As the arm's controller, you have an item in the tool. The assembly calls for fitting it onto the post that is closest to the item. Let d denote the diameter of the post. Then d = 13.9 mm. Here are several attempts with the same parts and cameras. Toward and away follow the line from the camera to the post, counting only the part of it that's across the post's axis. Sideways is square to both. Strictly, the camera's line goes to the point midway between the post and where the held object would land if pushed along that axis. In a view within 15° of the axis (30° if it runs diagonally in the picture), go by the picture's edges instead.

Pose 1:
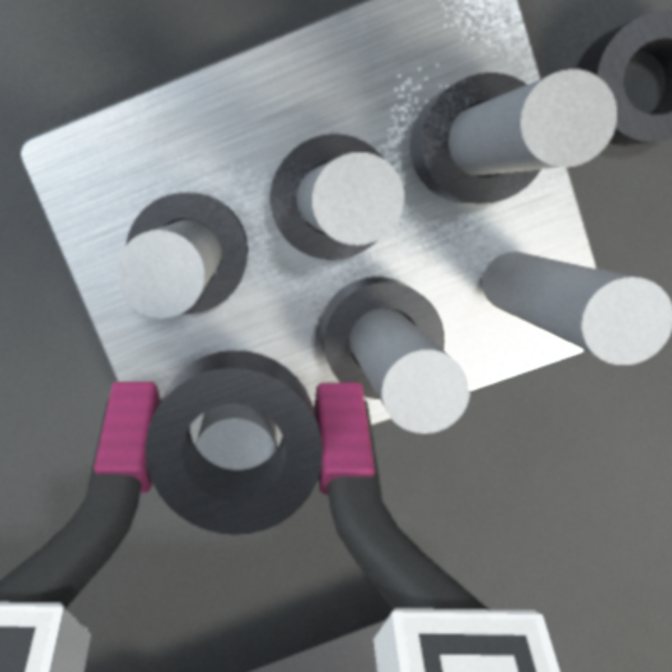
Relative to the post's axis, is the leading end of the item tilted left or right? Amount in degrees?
0°
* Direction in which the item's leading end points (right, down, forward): [0.03, -0.15, 0.99]
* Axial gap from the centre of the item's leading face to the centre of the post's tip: 0.2 mm

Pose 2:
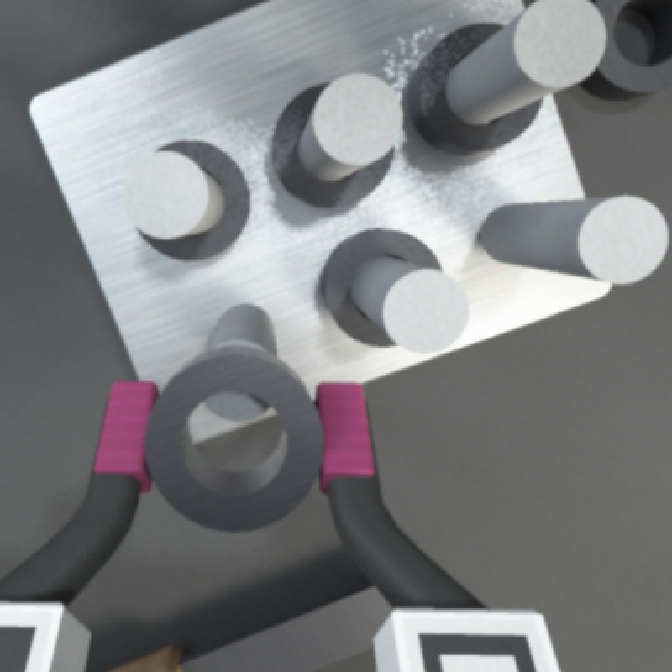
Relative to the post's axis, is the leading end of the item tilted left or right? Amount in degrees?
0°
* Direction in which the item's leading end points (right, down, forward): [0.01, -0.02, 1.00]
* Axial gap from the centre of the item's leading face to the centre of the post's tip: 3.0 mm

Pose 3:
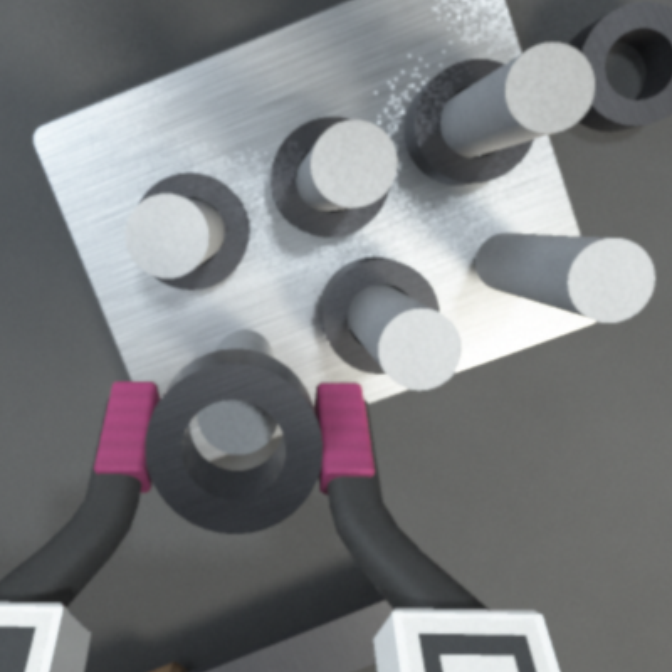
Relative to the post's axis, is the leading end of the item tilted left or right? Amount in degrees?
0°
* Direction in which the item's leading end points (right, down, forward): [0.03, -0.11, 0.99]
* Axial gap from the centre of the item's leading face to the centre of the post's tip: 4.6 mm

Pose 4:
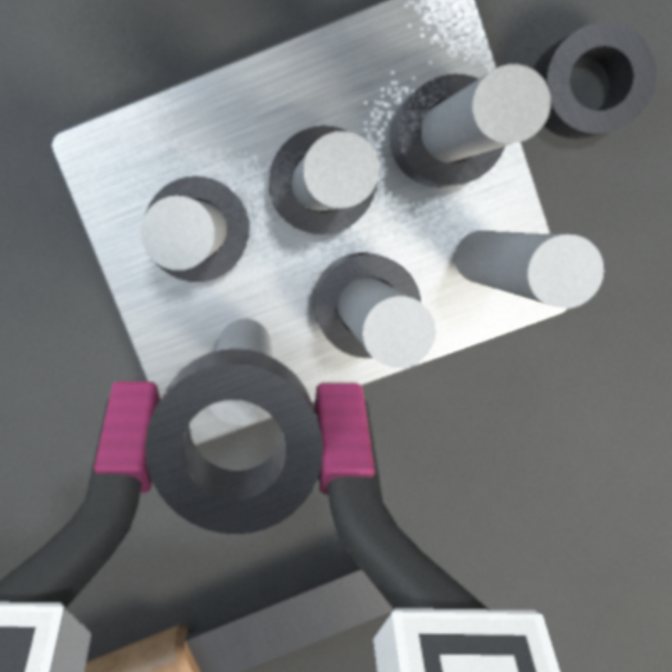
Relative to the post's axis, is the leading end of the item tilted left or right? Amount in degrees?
0°
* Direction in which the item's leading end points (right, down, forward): [0.02, -0.11, 0.99]
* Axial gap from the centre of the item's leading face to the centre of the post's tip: 17.5 mm

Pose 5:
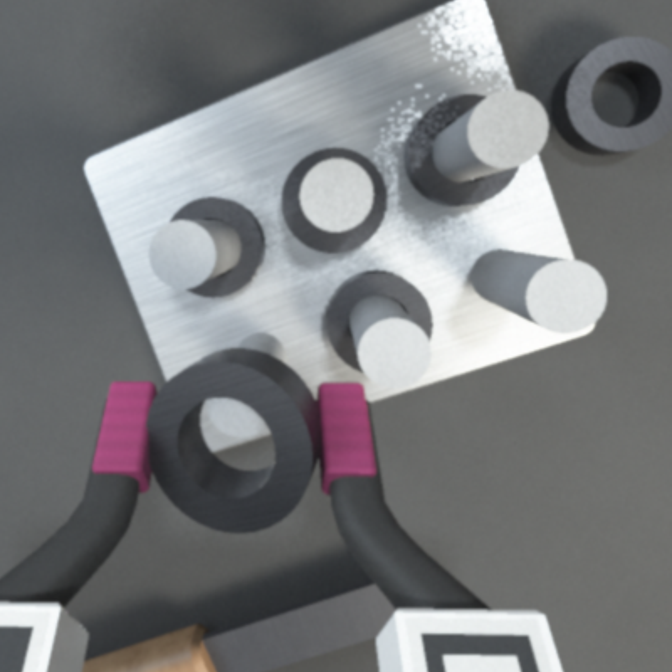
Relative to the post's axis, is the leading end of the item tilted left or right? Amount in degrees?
Right, 8°
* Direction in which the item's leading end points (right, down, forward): [0.29, -0.09, 0.95]
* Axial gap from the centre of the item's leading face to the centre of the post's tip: 22.3 mm

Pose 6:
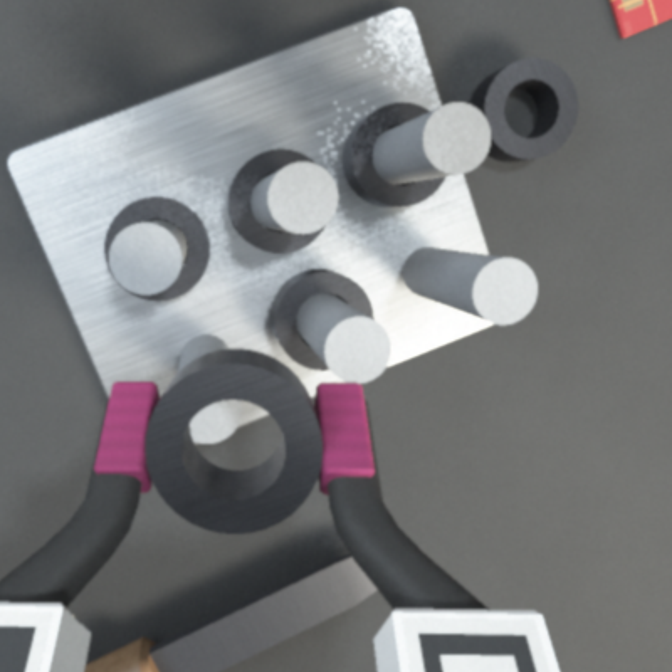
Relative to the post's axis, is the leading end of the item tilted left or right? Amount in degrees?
Right, 6°
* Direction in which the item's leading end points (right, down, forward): [0.03, -0.11, 0.99]
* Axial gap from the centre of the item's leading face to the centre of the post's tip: 20.8 mm

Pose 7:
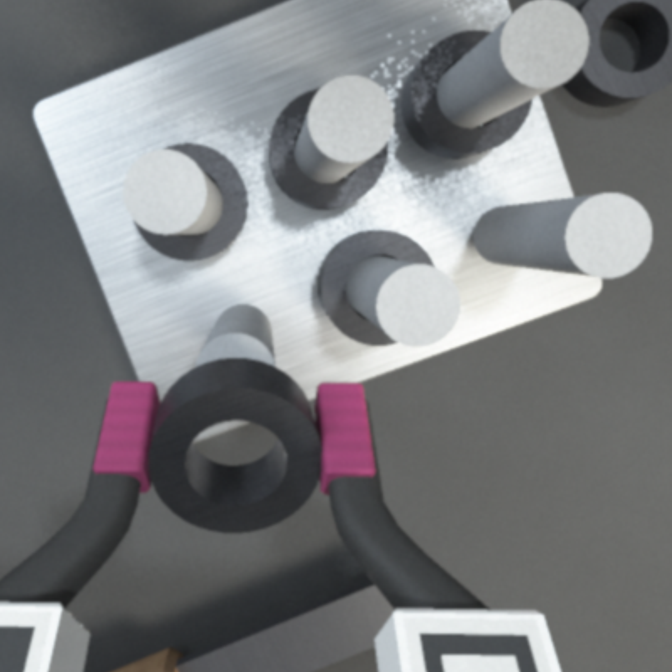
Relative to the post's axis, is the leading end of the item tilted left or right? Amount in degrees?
Left, 6°
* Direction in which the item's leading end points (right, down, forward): [-0.04, -0.33, 0.94]
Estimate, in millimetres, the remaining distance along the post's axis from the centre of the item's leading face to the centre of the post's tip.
Unclear from nearly end-on: about 1 to 12 mm. A side view would help.
